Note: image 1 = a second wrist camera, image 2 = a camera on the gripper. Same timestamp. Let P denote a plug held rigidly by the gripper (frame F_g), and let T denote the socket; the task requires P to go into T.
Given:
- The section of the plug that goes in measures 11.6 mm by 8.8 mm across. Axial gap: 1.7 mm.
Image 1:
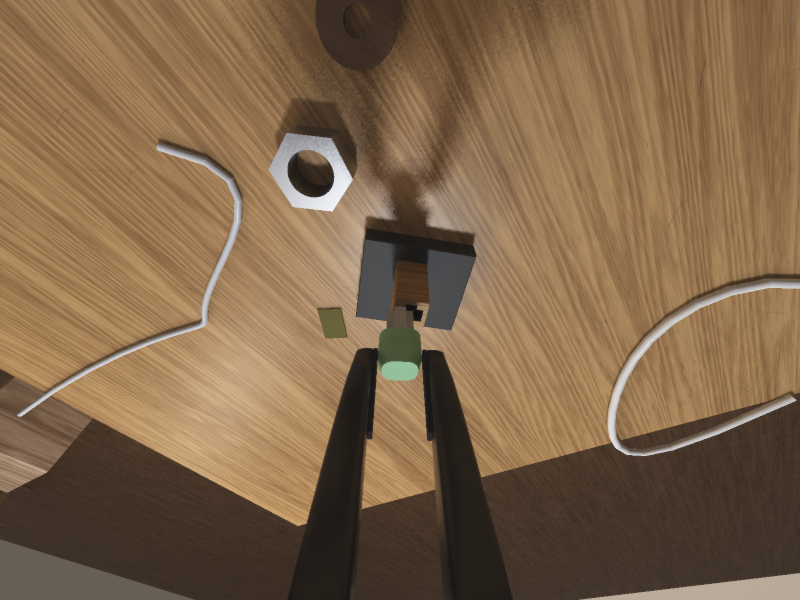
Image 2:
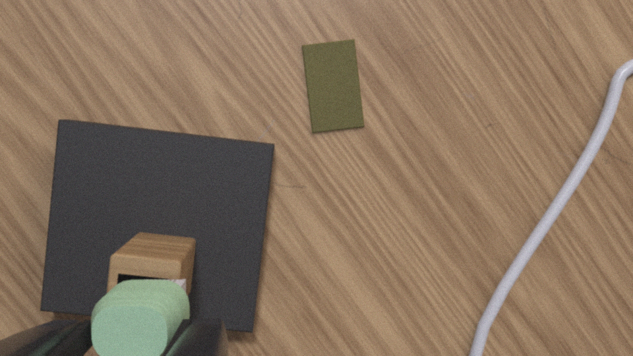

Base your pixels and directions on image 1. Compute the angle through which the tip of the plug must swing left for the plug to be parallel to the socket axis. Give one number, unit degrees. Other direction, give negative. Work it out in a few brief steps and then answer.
Tip at [399, 315]
30 mm back along its center line: [399, 364]
If it were straight, that would be at [397, 364]
The difference has a component of 2.2 px right
At about 2.58 px/mm, that's 2.2 / 2.58 = 0.9 mm
Its rear end leans asin(0.9 / 30) = 2° that way, so its tip points left
So: -2

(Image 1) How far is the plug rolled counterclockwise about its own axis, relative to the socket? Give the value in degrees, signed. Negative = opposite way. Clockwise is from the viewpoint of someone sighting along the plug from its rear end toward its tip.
+7

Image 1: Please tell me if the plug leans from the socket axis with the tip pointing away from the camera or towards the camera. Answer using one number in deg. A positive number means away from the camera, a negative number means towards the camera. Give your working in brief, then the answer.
If it were straight, the plug would be seen about 39° from end-on
It's seen about 39° from end-on
Its rear end leans 39 - 39 = 0°
So: 0

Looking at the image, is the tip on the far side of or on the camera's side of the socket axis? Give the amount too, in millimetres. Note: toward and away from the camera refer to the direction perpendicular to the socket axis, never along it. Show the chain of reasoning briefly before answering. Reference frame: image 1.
Image 1: tip at [399, 315], socket at [409, 314]
Image 2: tip at [160, 293], socket at [142, 290]
Let g be the gap along the axis, d the offset away from image 1's camera, and s the offset to the right in image 1
s ≈ -4.4 mm
In image 1 it looks 0.7 mm out along the axis: 0.63 g + 0.78 d + 0.02 s = 0.7
In image 2 it looks -1.9 mm out along the axis: 0.27 g - 0.74 d + 0.61 s = -1.9
Solving: g = 1.8 mm, d = -0.4 mm
So: Camera's side, 0.4 mm

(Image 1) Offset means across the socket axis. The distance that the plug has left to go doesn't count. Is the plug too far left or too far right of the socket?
left
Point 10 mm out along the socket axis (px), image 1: [409, 328]
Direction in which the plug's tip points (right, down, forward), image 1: [0.00, -0.60, 0.80]
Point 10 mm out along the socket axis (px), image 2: [134, 300]
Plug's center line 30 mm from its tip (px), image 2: [133, 329]
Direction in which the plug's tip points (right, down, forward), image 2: [-0.02, -0.08, 1.00]
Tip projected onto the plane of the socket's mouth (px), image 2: [161, 291]
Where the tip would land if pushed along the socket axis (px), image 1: [399, 313]
